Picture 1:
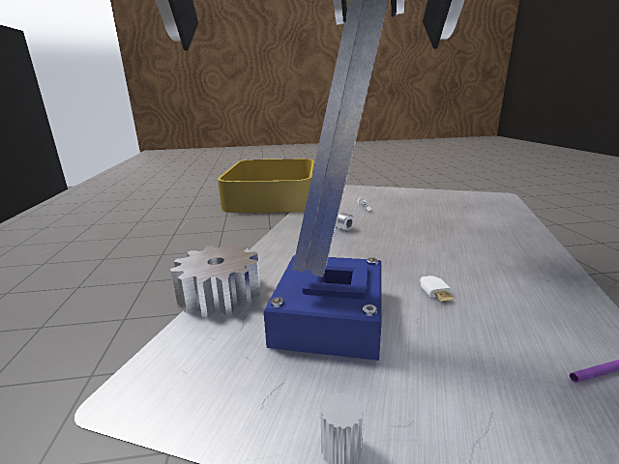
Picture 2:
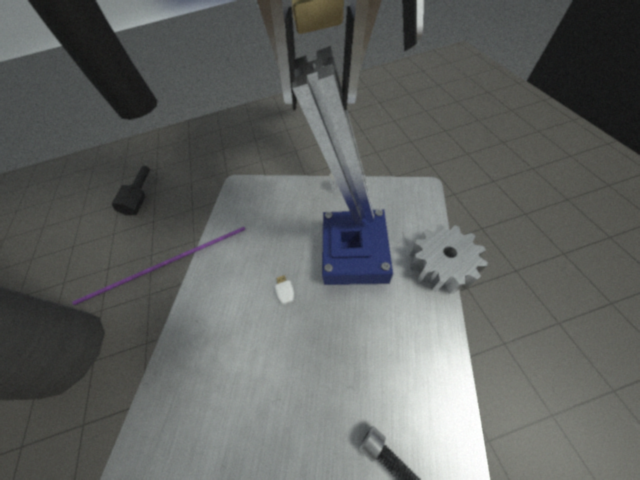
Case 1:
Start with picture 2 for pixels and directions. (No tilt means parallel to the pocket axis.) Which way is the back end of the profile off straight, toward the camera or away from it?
Toward the camera, by 11°.

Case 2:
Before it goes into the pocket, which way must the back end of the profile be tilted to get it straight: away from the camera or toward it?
The back end must be tilted 11° away from the camera.

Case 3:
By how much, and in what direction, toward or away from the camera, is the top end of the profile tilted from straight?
11° toward the camera

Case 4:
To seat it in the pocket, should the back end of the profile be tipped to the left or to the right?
right

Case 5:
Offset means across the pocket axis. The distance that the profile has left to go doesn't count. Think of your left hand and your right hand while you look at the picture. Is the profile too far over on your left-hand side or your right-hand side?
It's too far over on the right-hand side.

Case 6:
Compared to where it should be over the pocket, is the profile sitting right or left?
right

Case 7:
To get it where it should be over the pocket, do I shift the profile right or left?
left

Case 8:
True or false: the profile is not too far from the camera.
False

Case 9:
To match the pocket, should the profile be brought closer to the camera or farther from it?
Closer

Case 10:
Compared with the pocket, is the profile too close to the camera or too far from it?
Too far
